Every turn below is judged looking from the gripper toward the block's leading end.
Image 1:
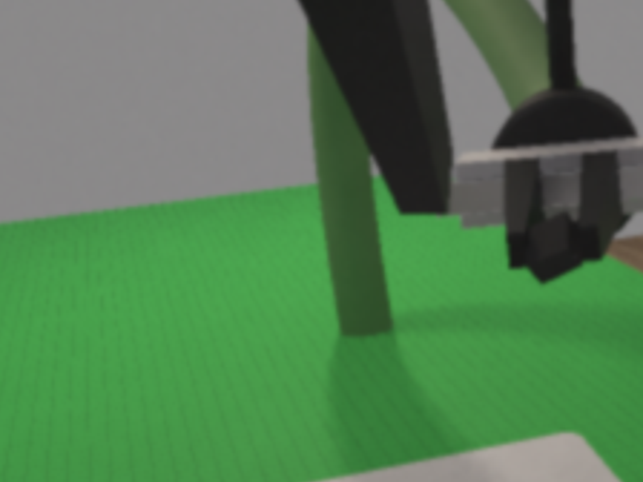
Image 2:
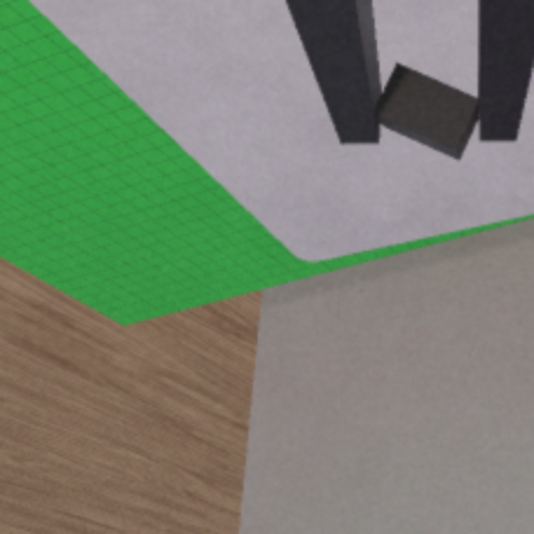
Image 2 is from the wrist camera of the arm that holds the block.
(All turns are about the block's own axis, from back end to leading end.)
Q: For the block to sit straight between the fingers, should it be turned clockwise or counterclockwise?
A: Counterclockwise
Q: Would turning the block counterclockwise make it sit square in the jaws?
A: Yes
